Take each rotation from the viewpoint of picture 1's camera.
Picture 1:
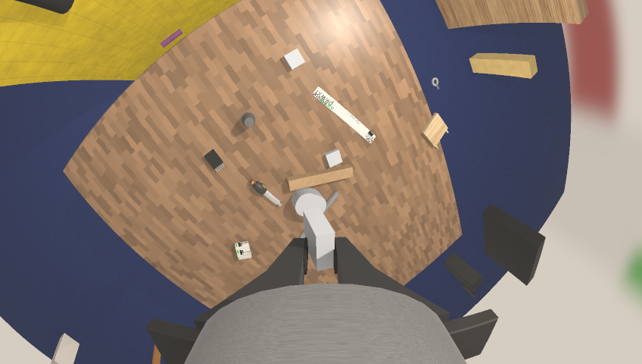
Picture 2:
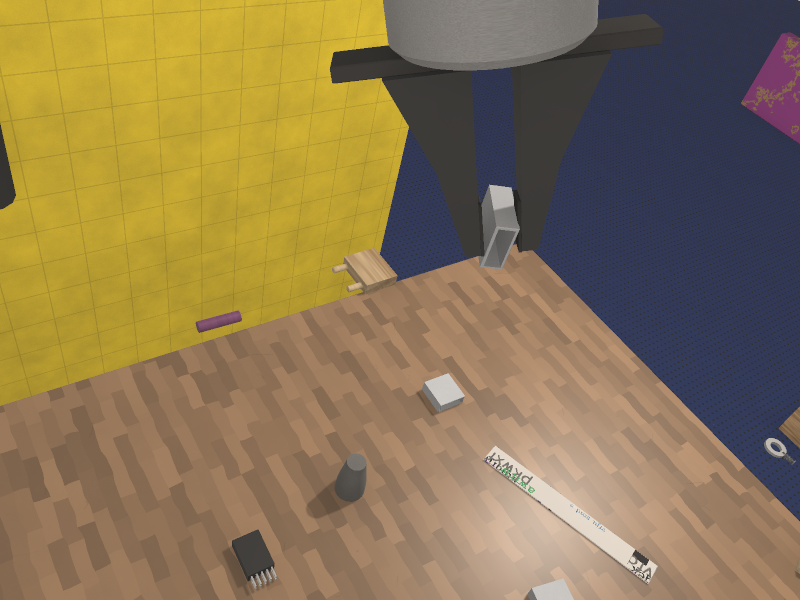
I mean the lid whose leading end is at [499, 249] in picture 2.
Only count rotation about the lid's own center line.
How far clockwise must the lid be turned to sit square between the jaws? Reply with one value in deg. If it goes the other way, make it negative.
+17

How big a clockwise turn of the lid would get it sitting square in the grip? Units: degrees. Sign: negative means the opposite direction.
+17

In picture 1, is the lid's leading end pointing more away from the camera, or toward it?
away
